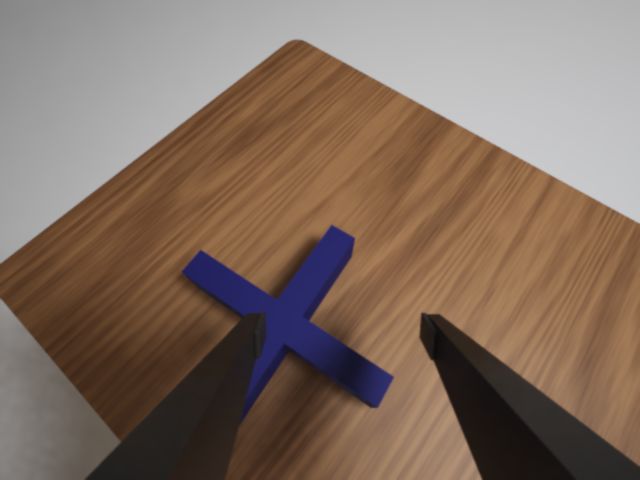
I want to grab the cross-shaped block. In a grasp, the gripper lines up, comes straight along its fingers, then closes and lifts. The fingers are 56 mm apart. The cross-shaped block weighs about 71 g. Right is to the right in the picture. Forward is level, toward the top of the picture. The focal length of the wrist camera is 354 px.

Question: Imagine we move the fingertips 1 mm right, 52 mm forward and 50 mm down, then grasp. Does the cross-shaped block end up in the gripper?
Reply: Yes.

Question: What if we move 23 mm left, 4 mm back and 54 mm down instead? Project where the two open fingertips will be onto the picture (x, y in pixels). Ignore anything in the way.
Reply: [235, 355] and [347, 356]

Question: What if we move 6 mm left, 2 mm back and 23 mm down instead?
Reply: [259, 341] and [391, 342]

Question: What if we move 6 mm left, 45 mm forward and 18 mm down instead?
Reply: [264, 234] and [384, 234]

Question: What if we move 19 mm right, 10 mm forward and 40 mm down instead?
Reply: [319, 320] and [436, 321]

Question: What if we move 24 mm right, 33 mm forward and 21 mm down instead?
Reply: [330, 261] and [453, 262]

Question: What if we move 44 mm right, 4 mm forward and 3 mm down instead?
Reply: [383, 315] and [533, 316]

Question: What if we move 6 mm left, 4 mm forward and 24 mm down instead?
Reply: [261, 327] and [391, 328]
